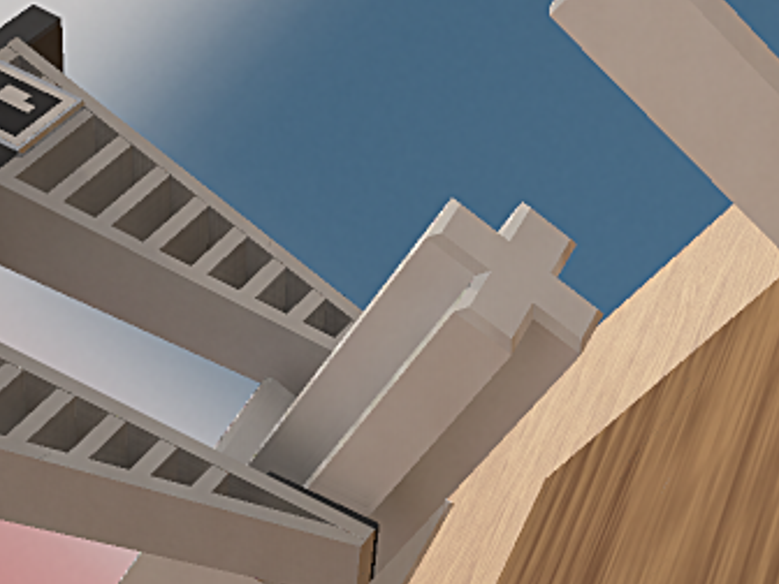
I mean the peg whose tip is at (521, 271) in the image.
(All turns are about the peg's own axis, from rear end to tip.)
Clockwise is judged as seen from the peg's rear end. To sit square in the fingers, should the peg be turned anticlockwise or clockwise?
Anticlockwise
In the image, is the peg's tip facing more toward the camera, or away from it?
Toward
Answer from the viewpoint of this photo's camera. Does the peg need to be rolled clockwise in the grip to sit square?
Yes
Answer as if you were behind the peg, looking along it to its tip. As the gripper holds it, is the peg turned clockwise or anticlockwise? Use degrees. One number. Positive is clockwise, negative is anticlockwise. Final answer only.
7
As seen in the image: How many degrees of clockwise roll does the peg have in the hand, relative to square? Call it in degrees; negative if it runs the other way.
-7
